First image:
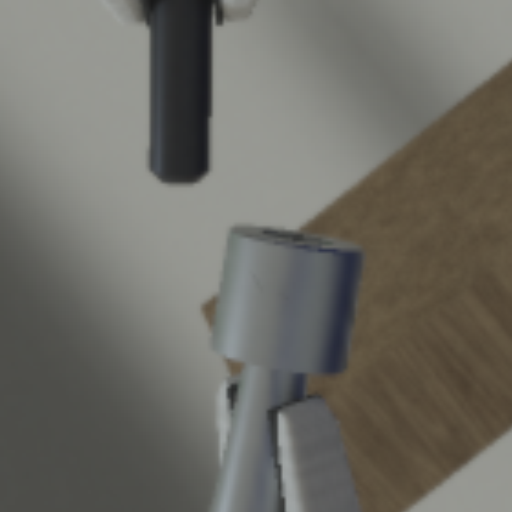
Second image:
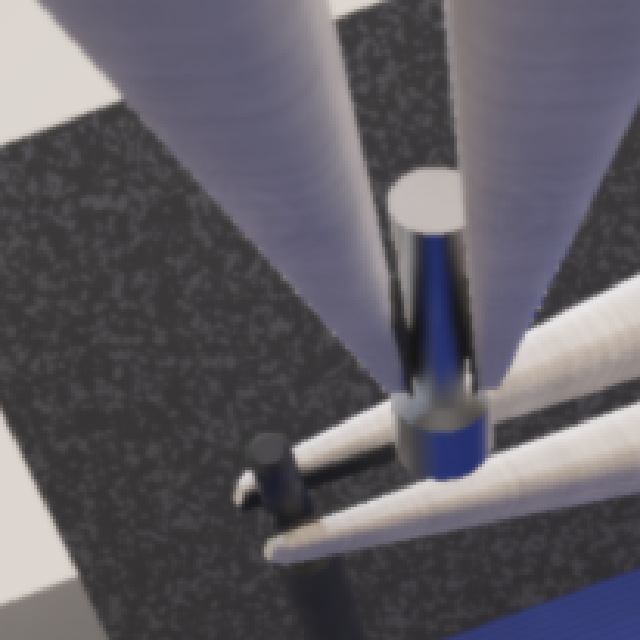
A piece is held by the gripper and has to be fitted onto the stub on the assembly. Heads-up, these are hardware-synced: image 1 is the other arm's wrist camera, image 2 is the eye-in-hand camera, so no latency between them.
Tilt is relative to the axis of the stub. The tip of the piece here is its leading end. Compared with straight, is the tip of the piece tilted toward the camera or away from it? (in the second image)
The tip is tilted 9.6° toward the camera.

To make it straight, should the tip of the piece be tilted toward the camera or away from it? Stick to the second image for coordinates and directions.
The tip should be tilted 9.6° away from the camera.

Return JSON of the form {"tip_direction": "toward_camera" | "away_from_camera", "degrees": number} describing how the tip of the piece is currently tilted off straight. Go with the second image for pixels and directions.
{"tip_direction": "toward_camera", "degrees": 9.6}

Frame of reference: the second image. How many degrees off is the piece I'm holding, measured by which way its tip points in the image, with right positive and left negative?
-4.0°

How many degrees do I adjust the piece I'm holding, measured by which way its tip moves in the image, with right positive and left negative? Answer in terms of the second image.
4.0°

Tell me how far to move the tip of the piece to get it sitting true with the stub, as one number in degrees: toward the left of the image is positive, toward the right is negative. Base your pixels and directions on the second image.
-4.0°

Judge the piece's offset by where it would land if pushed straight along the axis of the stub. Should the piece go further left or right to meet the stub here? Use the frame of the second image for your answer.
left

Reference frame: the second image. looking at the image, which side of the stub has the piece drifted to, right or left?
right

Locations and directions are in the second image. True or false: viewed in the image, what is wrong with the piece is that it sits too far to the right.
True
